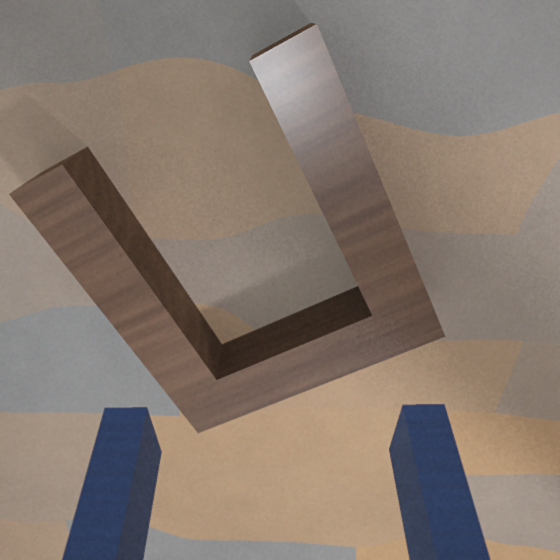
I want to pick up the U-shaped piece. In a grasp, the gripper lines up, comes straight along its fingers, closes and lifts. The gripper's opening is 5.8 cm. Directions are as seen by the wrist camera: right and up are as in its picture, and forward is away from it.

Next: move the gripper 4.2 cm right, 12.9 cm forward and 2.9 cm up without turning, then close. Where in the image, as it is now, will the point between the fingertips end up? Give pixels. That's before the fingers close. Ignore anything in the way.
(362, 294)

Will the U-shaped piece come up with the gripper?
No.
